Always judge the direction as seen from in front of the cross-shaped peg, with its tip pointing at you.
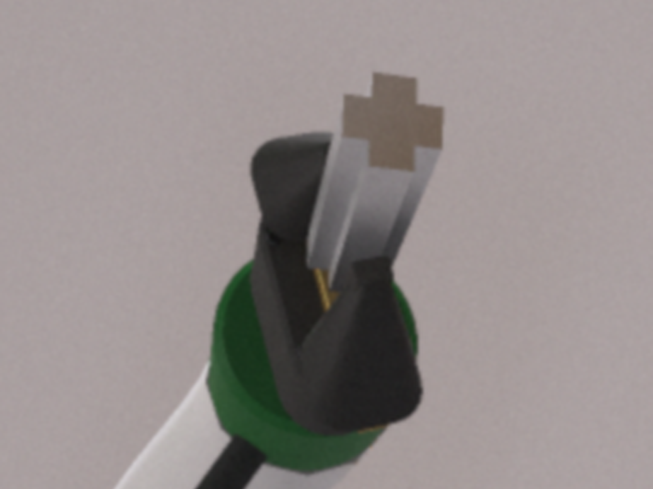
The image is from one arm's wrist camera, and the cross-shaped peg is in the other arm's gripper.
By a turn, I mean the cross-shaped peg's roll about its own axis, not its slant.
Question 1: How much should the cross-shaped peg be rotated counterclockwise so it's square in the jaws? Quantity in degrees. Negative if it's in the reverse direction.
17.3
